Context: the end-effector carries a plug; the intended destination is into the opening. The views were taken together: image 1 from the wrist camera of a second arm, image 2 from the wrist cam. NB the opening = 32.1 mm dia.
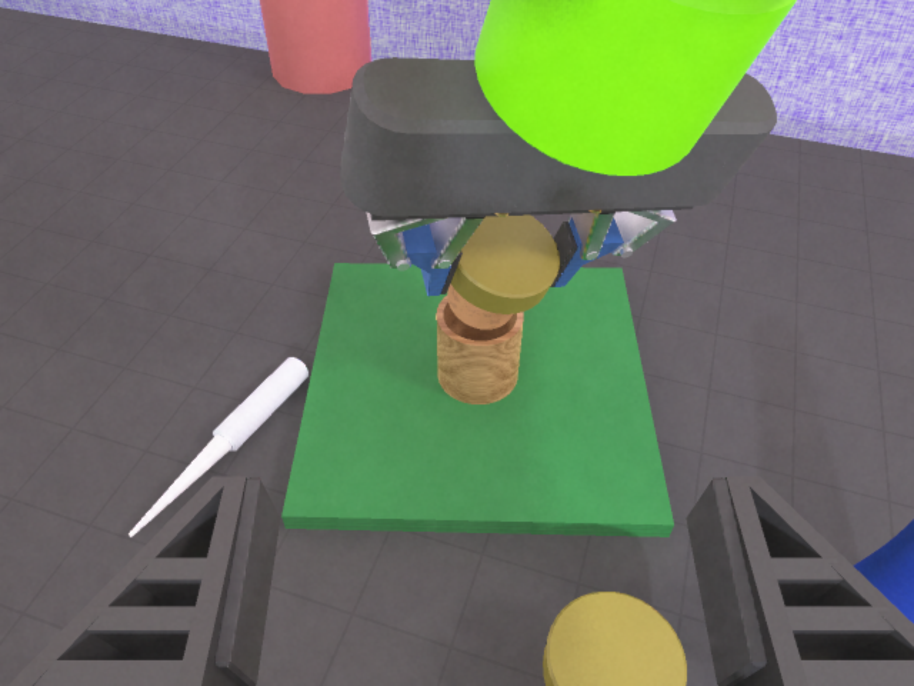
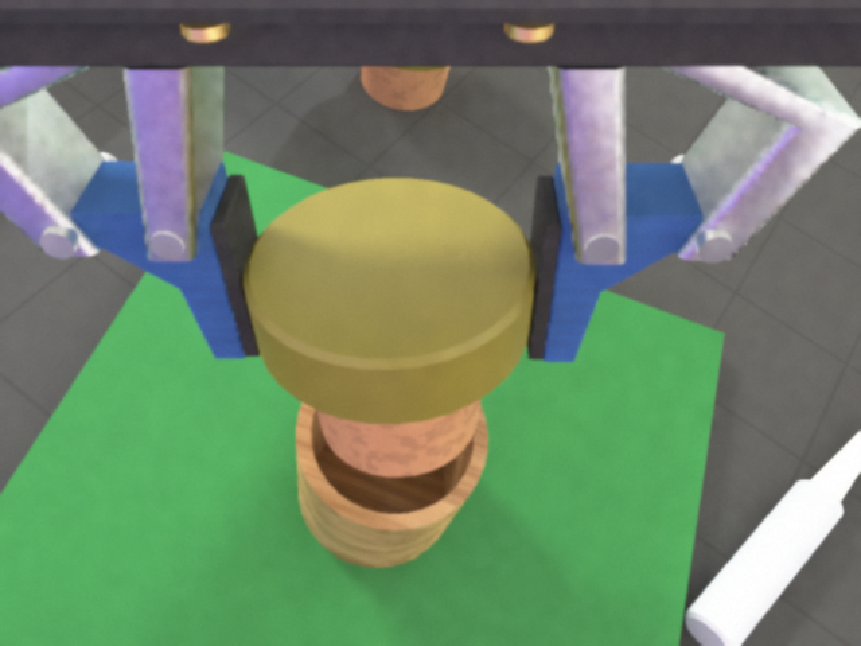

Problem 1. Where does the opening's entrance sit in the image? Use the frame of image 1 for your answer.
[480, 314]

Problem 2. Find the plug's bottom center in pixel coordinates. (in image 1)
[481, 299]

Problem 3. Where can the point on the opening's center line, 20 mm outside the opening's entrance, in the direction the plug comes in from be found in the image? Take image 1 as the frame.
[481, 279]

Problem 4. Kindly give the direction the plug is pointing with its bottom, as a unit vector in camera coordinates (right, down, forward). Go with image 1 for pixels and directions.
[-0.23, 0.48, 0.85]

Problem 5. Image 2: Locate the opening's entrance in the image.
[393, 432]

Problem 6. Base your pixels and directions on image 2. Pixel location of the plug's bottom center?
[399, 409]

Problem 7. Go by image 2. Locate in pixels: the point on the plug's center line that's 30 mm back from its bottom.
[391, 289]

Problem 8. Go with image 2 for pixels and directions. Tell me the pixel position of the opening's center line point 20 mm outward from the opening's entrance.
[405, 392]

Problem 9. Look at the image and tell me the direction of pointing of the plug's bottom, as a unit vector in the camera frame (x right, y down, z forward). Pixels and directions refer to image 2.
[0.01, 0.71, 0.70]

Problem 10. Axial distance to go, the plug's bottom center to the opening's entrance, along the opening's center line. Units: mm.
9.6 mm

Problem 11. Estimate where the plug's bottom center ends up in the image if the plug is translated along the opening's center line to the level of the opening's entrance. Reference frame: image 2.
[394, 427]

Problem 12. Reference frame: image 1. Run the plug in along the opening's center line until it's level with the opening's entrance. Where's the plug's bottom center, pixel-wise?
[480, 315]

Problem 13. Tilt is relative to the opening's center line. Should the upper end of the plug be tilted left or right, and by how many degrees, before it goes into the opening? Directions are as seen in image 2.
Right, 12 degrees

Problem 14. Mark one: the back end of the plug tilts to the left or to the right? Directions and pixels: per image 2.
left

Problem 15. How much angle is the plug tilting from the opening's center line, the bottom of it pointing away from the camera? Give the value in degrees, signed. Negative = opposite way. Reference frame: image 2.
-15

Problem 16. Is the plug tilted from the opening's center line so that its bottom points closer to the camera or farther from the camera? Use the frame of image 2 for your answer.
closer

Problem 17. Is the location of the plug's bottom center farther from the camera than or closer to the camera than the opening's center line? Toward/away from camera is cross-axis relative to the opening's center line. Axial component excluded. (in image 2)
farther

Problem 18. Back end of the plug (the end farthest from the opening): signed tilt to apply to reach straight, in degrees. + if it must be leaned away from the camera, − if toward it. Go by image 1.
13°

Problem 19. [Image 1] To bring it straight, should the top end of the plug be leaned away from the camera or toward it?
Lean it 13 degrees away from the camera.
